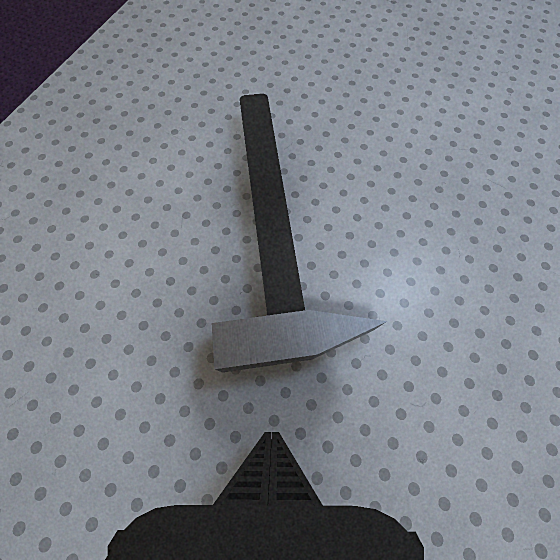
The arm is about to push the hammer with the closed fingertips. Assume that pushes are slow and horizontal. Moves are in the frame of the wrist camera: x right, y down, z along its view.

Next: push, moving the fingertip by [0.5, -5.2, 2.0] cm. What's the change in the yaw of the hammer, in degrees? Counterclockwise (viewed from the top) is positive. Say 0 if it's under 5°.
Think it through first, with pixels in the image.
The push goes from [271, 436] to [282, 325].
In the image, it goes mostly up.
The center of mass is at [281, 320].
The push's line passes through the center of mass.
Pushing up, through the center of mass, slides it with almost no turn.
Answer: 0
